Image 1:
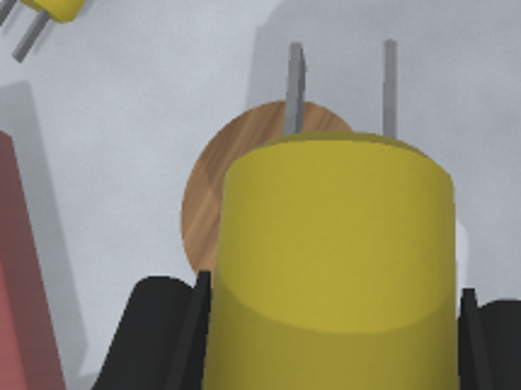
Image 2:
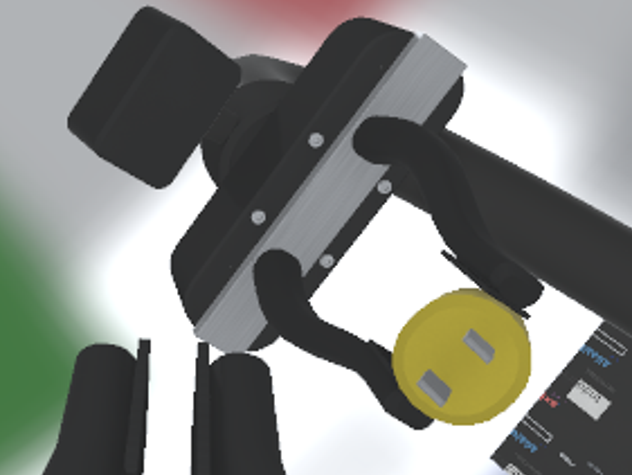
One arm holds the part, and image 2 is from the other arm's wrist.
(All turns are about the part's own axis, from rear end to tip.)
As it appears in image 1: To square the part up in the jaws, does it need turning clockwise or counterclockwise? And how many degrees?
6° clockwise
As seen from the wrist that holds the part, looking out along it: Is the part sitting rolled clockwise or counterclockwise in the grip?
counterclockwise
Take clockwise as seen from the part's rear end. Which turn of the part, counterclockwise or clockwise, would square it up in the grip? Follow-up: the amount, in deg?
6° clockwise
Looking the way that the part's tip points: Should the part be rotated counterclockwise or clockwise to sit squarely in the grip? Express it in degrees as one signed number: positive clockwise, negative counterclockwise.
6
